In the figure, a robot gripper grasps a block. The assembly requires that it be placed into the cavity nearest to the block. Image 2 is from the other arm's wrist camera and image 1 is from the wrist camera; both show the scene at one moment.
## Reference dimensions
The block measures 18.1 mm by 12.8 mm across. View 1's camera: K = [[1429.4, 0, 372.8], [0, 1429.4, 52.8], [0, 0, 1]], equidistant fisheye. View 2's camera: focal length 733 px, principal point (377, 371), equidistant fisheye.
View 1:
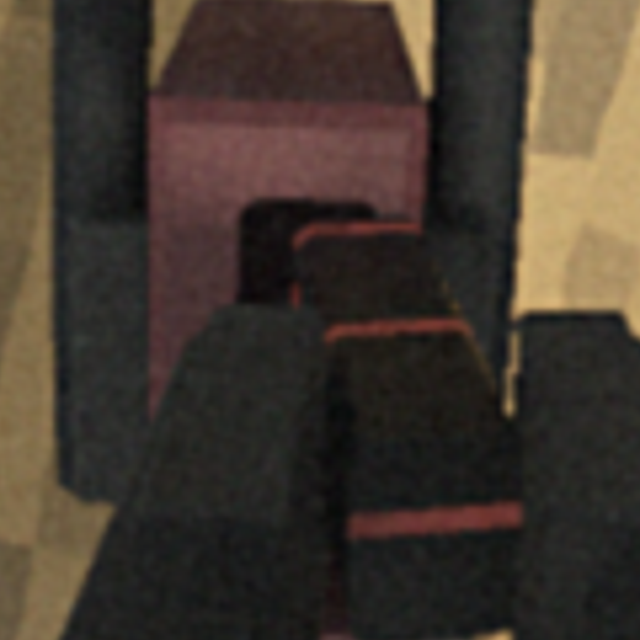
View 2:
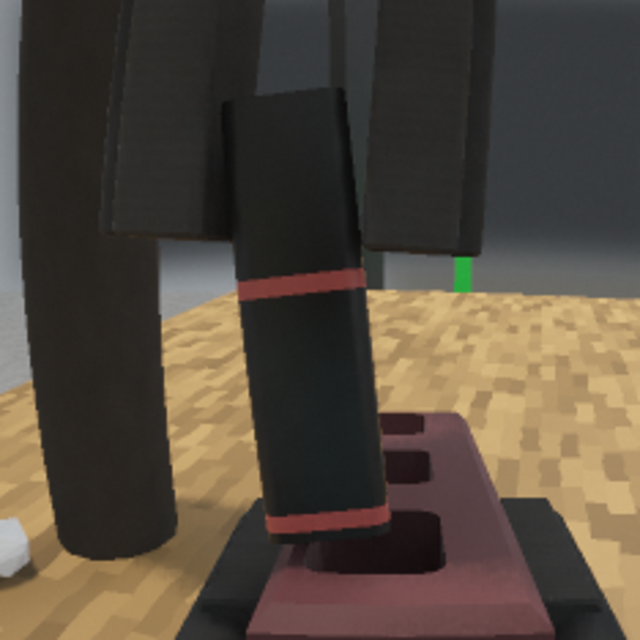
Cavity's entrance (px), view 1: (309, 292)
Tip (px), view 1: (358, 304)
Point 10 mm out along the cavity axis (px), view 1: (309, 330)
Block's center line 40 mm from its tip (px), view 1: (424, 509)
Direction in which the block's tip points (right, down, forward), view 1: [-0.14, -0.23, 0.96]
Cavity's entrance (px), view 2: (376, 538)
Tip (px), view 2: (332, 514)
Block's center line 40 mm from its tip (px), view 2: (294, 158)
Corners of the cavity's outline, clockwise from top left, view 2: (320, 510), (438, 510), (448, 573), (299, 572)
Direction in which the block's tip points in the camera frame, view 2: [0.10, 0.99, 0.11]
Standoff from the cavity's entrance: 0.003 m
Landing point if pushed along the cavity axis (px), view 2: (333, 538)
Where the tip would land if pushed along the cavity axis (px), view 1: (357, 293)

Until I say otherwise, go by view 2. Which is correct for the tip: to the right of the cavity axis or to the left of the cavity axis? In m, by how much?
Left, 0.005 m

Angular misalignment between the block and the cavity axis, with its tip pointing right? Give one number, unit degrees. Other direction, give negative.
5.3

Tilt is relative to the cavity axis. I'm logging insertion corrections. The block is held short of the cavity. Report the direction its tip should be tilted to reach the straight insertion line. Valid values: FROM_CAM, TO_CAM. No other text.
FROM_CAM

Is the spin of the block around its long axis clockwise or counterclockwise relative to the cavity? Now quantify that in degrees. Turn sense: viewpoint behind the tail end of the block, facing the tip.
Counterclockwise, 2.6 deg

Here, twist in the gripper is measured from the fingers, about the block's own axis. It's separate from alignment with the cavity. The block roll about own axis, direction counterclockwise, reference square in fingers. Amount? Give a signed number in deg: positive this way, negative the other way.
-0.2
